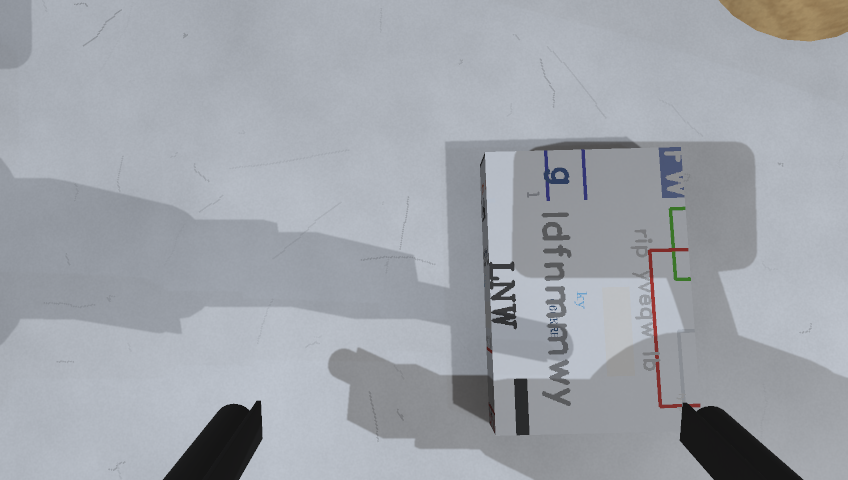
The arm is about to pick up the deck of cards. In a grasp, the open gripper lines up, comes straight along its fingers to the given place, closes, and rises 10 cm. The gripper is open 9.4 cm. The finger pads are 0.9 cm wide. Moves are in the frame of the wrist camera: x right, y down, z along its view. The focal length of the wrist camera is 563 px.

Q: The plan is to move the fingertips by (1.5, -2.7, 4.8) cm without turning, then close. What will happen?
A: A finger hits the deck of cards on the way in.

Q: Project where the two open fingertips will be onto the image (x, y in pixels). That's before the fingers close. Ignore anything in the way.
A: (355, 282) and (658, 283)

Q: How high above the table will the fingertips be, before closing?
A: 0.7 cm
